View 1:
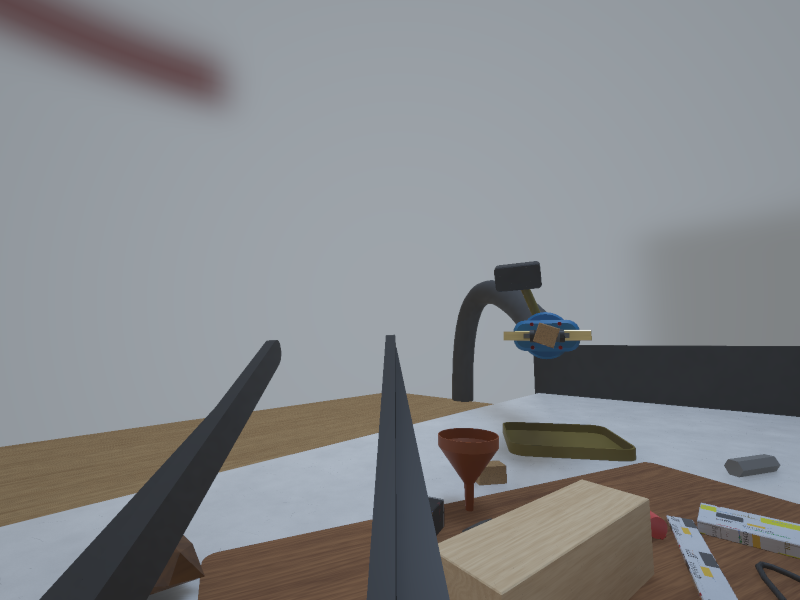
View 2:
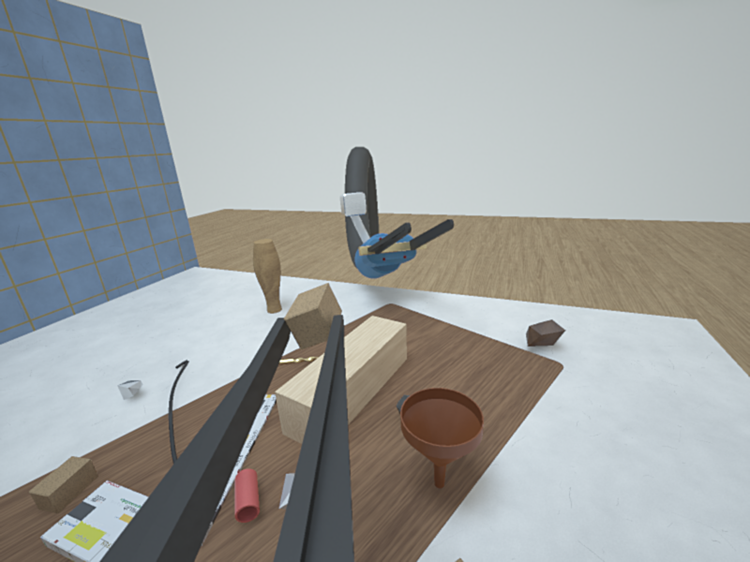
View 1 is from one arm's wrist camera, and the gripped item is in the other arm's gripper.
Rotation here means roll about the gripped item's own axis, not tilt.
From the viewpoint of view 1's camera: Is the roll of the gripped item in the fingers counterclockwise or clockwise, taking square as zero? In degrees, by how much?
clockwise, 19.7 degrees
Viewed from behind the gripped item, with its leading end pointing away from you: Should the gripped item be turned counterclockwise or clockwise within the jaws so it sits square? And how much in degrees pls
clockwise, 19.7 degrees
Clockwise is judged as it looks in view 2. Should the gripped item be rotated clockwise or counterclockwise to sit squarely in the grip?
clockwise
